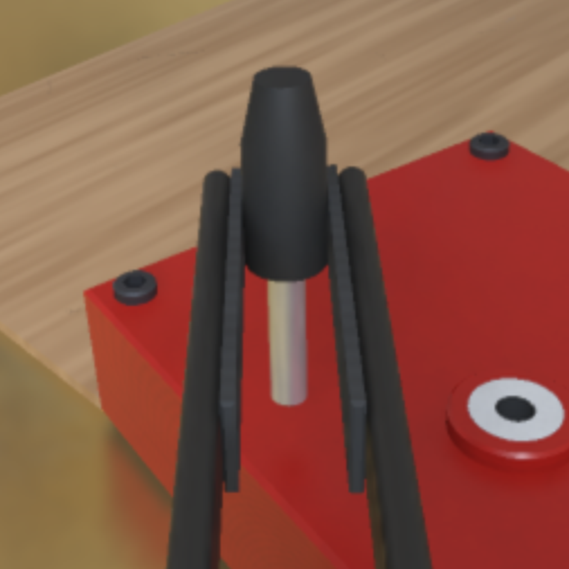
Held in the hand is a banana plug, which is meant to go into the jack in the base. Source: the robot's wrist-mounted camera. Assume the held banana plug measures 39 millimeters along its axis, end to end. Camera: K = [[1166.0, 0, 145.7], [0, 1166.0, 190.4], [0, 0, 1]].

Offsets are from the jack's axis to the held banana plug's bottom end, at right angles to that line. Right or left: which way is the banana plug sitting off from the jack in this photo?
left

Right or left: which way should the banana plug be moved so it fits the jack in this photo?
right

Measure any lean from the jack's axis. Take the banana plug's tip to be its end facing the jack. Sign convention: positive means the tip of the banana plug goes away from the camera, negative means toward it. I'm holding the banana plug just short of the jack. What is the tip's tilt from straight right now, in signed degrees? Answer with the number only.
-3.1

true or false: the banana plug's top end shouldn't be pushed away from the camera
true

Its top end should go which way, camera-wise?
Toward the camera.
